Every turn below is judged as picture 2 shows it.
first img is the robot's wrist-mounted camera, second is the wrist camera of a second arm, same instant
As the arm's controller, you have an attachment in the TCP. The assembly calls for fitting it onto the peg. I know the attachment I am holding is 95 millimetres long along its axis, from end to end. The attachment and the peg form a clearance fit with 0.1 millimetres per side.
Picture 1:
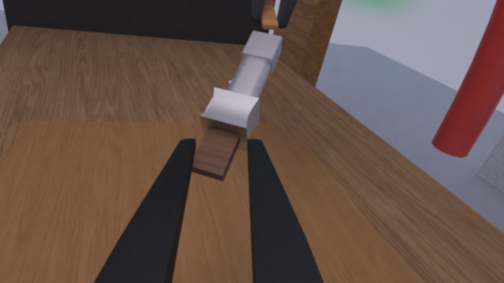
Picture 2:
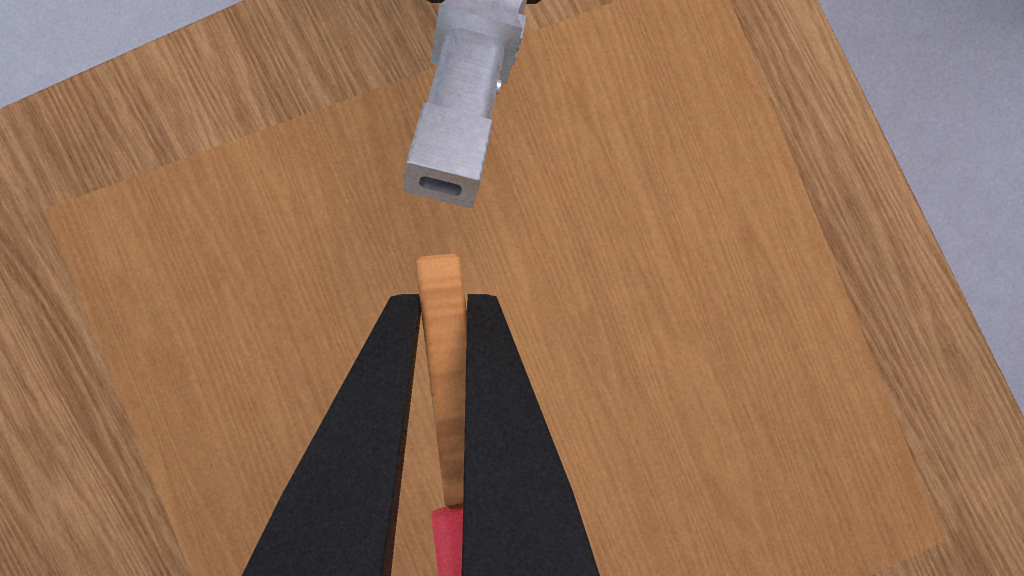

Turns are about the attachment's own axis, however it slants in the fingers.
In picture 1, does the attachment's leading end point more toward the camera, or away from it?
Away
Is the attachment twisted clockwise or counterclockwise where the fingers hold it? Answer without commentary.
Clockwise
